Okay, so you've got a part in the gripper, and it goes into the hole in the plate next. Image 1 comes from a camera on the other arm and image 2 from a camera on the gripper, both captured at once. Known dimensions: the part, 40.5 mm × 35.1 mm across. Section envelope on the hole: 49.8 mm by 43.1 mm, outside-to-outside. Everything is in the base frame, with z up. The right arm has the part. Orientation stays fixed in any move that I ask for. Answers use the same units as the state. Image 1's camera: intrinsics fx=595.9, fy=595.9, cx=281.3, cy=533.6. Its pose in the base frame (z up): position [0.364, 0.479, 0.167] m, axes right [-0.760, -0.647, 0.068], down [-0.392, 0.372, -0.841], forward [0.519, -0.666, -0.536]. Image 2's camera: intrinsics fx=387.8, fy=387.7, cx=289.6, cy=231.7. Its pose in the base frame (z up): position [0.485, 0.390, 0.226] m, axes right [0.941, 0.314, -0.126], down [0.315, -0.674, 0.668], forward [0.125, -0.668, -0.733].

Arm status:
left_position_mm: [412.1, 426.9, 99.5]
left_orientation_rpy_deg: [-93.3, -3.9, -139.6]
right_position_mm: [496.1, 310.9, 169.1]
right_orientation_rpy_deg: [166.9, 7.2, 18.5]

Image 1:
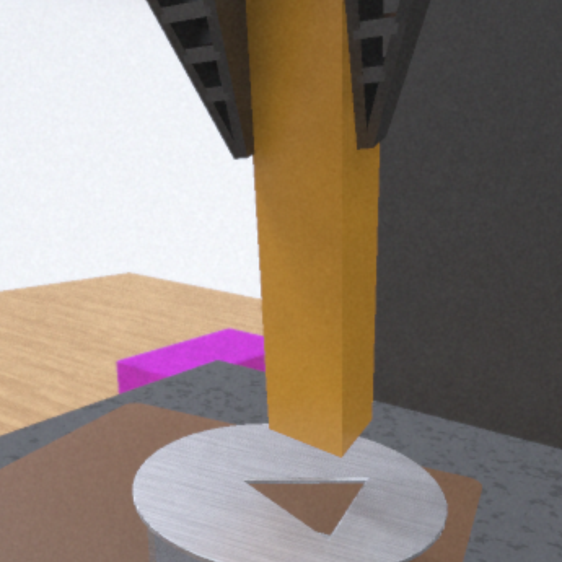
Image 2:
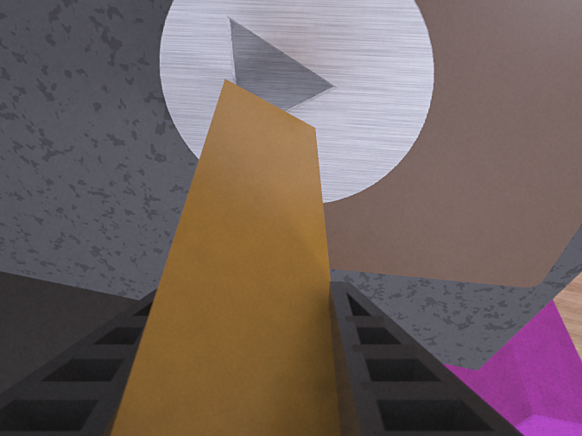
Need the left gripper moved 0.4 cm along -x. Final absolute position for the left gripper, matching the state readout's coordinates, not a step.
[408.1, 426.9, 99.5]
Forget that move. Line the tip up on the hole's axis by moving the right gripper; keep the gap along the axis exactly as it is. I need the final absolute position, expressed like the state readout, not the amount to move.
[493.2, 320.2, 169.1]
